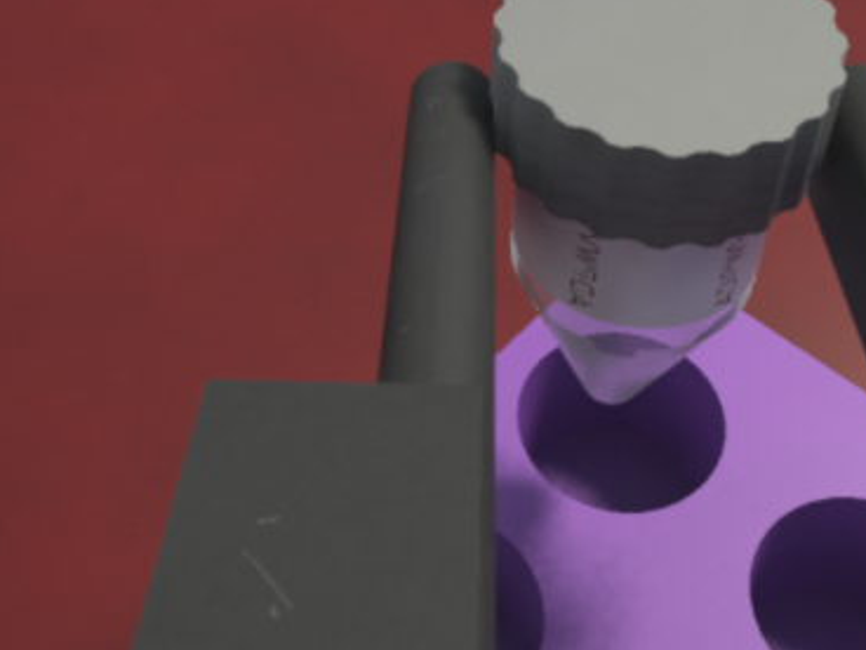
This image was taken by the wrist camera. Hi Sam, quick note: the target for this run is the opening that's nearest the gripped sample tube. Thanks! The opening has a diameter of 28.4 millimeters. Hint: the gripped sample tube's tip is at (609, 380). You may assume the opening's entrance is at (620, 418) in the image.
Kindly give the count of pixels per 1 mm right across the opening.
7.4

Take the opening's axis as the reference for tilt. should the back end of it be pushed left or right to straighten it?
left

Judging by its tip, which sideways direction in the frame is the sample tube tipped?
Left

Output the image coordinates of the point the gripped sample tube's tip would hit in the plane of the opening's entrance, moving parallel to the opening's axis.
(601, 457)

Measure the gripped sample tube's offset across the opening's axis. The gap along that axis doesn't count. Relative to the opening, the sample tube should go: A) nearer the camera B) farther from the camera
B

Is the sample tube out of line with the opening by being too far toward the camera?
Yes

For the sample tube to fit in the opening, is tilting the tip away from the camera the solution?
Yes

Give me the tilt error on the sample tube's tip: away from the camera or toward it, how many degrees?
Toward the camera, 3°

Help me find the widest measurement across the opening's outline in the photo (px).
211 px

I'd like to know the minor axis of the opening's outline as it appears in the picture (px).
177 px

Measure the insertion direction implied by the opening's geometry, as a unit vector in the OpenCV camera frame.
[0.05, 0.71, 0.70]

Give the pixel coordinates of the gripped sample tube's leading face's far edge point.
(612, 358)

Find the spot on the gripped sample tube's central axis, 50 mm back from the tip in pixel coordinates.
(658, 93)

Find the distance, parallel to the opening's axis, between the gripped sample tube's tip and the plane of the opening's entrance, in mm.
18.3 mm

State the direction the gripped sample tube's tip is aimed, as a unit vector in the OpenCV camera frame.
[0.00, 0.74, 0.68]

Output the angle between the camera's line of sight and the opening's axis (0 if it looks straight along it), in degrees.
32 deg
